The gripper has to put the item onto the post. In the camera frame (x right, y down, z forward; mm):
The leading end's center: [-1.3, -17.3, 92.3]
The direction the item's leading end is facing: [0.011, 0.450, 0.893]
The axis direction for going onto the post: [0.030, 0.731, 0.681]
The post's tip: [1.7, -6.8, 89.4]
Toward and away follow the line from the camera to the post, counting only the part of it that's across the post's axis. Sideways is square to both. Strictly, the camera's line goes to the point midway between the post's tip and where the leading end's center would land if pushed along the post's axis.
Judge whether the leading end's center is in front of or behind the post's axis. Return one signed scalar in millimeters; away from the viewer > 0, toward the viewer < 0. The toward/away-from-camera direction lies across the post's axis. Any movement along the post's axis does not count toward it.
9.3

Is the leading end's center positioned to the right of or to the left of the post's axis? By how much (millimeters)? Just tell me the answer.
Left, 2.6 mm

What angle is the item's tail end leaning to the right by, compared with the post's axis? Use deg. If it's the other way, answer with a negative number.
0.6

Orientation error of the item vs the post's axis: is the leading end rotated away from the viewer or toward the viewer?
Away
